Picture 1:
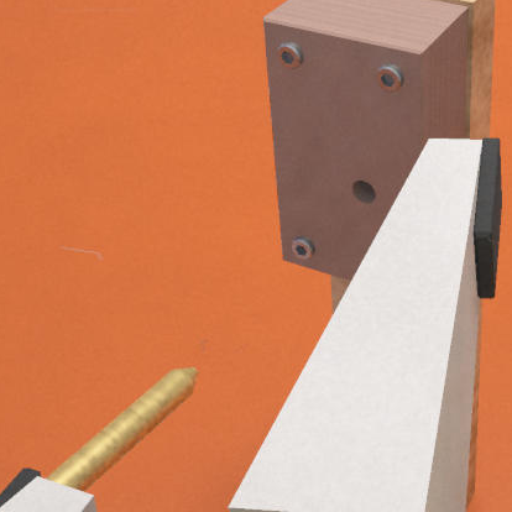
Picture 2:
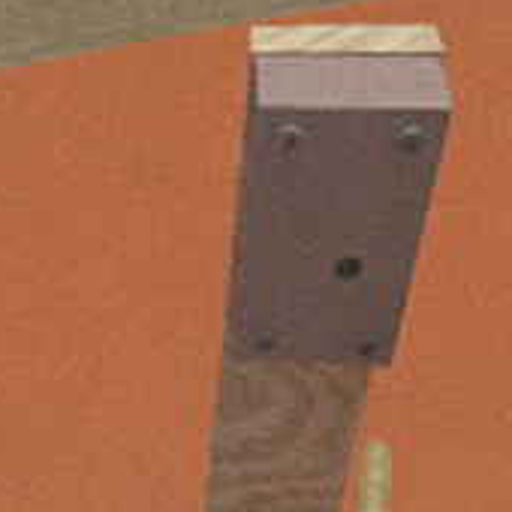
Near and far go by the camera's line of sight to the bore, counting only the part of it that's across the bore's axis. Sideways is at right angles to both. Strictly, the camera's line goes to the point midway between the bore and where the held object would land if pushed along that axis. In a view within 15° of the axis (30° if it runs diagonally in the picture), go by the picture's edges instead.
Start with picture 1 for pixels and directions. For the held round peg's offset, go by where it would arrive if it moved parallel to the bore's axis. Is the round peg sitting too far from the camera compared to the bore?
No
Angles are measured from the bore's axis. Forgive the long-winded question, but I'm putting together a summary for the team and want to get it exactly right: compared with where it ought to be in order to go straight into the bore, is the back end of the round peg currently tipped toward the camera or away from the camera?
Away
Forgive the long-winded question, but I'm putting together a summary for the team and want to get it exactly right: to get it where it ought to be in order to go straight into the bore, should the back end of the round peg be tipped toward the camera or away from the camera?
Toward
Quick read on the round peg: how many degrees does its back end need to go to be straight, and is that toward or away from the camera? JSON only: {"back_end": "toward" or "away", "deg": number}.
{"back_end": "toward", "deg": 5}
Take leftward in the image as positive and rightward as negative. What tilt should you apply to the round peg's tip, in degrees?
7°
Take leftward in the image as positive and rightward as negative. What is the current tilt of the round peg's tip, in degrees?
-7°
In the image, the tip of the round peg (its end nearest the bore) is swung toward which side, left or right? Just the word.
right
